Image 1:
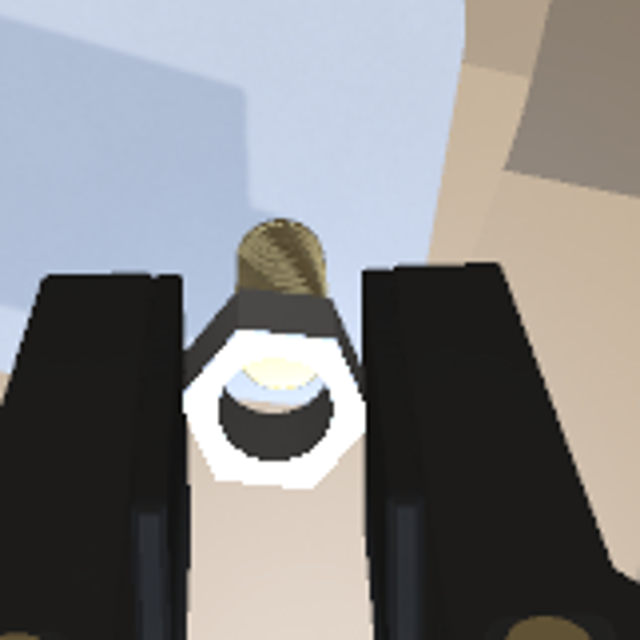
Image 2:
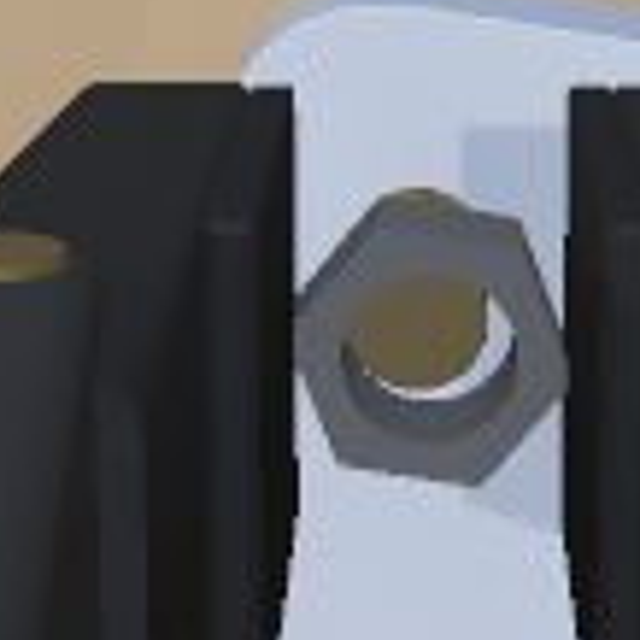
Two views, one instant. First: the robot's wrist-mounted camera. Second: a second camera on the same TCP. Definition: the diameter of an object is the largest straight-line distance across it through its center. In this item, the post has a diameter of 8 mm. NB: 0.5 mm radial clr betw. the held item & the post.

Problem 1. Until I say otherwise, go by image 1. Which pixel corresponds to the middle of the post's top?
(283,348)
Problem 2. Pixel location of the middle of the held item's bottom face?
(274,362)
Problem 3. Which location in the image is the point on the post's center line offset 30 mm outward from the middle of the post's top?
(290,590)
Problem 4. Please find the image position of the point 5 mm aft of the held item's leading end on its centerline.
(275,397)
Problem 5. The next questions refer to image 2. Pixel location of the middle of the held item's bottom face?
(429,320)
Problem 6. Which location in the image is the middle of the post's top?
(416,324)
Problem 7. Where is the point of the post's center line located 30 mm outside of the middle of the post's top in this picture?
(411,532)
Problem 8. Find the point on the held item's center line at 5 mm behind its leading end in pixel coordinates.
(429,348)
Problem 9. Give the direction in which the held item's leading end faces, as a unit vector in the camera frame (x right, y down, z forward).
[0.03, -0.26, 0.97]
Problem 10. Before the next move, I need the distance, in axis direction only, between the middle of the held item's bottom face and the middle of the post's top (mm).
1 mm
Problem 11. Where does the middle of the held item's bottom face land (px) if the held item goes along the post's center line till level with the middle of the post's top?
(429,313)
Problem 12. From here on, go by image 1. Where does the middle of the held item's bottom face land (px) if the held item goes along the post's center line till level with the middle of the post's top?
(274,355)
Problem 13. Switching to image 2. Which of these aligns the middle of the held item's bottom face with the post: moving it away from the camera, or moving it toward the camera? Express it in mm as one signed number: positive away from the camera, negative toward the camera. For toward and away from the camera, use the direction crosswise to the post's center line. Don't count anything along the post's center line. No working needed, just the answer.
1
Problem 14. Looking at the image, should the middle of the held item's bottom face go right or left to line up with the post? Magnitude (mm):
Left, 1 mm
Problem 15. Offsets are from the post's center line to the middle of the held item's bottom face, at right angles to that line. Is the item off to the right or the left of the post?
It's off to the right.
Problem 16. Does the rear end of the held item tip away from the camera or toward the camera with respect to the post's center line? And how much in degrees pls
0°
